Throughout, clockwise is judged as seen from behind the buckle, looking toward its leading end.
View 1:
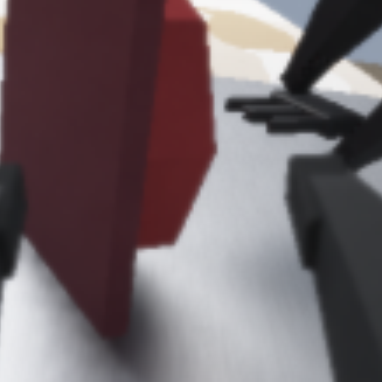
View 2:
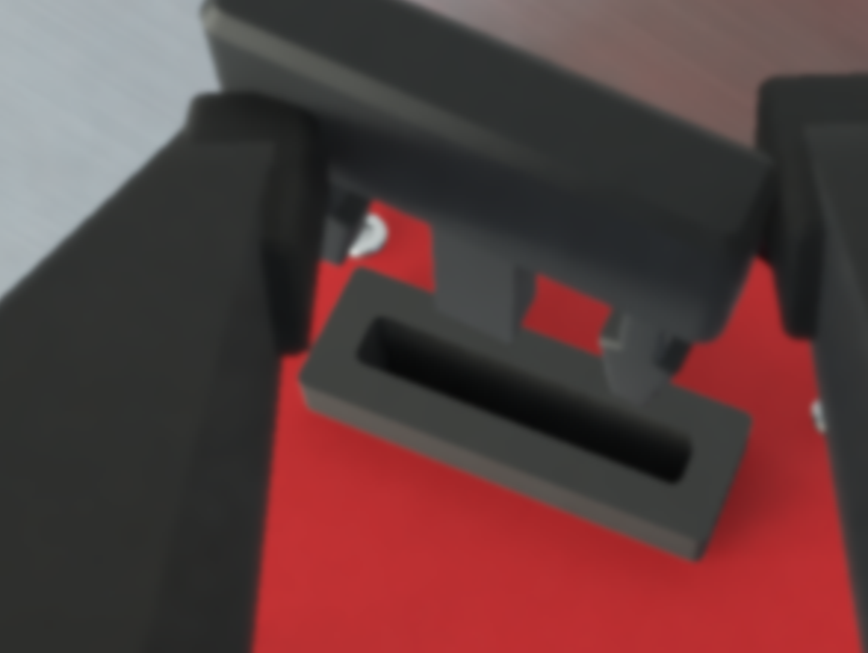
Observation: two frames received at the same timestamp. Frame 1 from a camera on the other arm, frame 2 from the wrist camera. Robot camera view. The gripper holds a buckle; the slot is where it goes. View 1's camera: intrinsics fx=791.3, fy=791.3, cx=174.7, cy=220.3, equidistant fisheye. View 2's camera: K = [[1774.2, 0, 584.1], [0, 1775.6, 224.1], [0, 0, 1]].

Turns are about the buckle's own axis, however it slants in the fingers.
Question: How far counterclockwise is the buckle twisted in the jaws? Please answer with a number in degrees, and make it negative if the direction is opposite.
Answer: -27

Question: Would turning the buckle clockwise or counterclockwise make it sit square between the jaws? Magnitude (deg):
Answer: 27 deg counterclockwise
